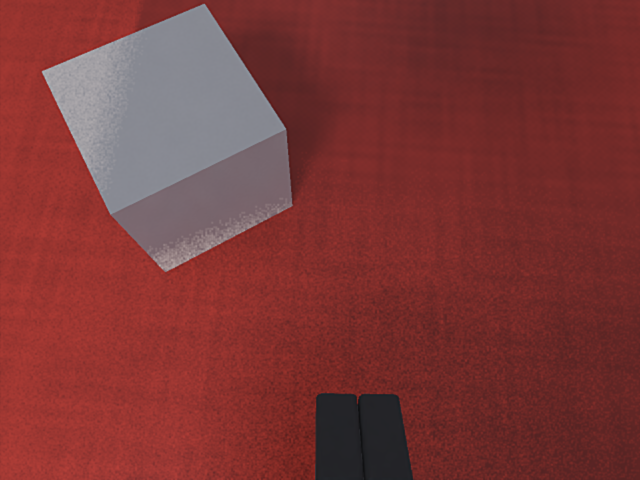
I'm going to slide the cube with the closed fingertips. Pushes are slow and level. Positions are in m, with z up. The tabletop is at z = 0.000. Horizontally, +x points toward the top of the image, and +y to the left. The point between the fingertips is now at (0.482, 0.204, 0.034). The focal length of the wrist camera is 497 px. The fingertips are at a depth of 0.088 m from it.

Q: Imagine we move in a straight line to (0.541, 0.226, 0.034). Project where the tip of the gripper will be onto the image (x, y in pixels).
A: (246, 122)

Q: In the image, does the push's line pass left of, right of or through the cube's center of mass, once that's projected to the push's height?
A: Right of it

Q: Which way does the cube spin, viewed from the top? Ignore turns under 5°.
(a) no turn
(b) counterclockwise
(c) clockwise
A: b

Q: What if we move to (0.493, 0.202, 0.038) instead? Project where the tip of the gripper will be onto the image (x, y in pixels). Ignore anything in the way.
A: (370, 341)

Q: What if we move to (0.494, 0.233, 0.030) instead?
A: (204, 345)

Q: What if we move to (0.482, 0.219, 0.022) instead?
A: (275, 412)
